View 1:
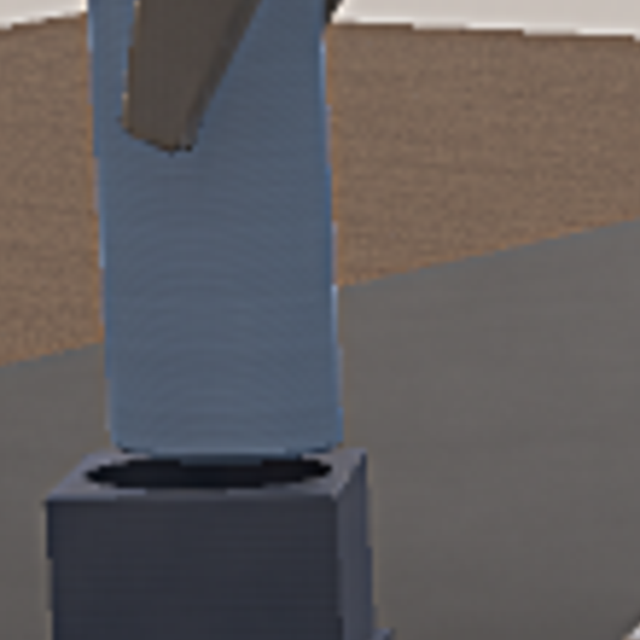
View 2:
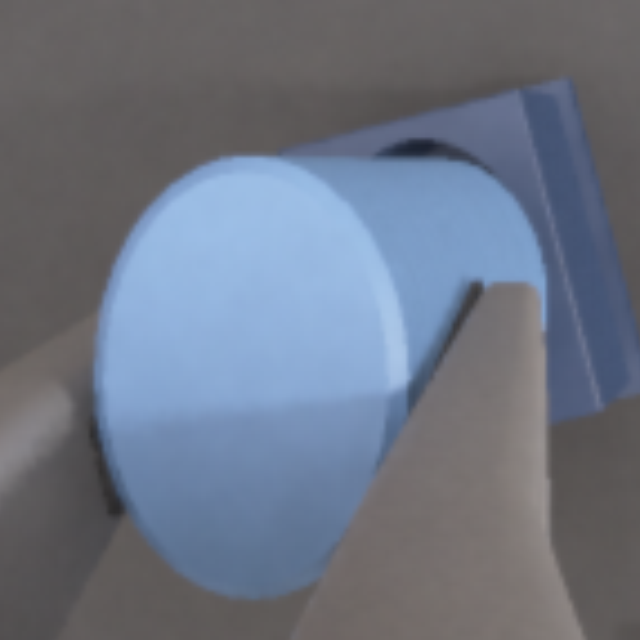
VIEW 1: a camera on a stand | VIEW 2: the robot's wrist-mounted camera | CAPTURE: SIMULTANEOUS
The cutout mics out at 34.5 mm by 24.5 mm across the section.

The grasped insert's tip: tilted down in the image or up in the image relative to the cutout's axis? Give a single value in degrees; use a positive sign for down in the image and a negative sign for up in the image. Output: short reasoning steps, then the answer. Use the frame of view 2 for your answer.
Tip at (448, 302)
50 mm back along its center line: (326, 349)
If it were straight, that would be at (311, 355)
The difference has a component of 5.8 px up in the image
At about 11.48 px/mm, that's 5.8 / 11.48 = 0.5 mm
Its rear end leans asin(0.5 / 50) = 1° that way, so its tip points down in the image
=> 1
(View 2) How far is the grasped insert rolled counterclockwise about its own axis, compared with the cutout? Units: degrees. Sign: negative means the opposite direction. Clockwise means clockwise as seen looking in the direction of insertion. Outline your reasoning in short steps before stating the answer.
Across its tip, its midline runs from (446, 171) to (449, 432)
Matched to the cutout, that would run from (414, 175) to (481, 428)
So it's rolled about 14° clockwise
=> -14
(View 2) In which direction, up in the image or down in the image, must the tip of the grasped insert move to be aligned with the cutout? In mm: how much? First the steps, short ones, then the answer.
Tip at (448, 302), cutout at (439, 281)
Gap along the axis ≈ 3.1 mm
Pushed straight in, it lands at (454, 299)
Its miss has a component of 18.6 px down in the image
Scale that way ≈ 8.4 px/mm
Offset = 18.6 / 8.4 = 2.2 mm
=> 2.2 mm up
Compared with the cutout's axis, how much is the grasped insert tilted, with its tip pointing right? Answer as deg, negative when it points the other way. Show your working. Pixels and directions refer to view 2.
Tip at (448, 302)
50 mm back along its center line: (326, 349)
If it were straight, that would be at (311, 355)
The difference has a component of 15.1 px right
At about 11.51 px/mm, that's 15.1 / 11.51 = 1.3 mm
Its rear end leans asin(1.3 / 50) = 1° that way, so its tip points left
=> -1
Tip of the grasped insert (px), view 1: (226, 448)
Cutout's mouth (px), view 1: (207, 472)
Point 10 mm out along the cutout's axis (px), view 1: (203, 400)
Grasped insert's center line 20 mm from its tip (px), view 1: (218, 303)
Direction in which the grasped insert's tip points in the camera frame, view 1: [0.06, 0.99, 0.11]
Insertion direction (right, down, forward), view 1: [0.06, 0.99, 0.13]
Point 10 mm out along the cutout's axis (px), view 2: (418, 288)
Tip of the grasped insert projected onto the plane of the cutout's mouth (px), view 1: (227, 470)
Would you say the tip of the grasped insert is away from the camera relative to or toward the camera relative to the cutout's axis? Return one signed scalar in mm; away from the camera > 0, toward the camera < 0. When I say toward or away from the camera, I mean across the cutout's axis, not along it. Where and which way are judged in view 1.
0.7
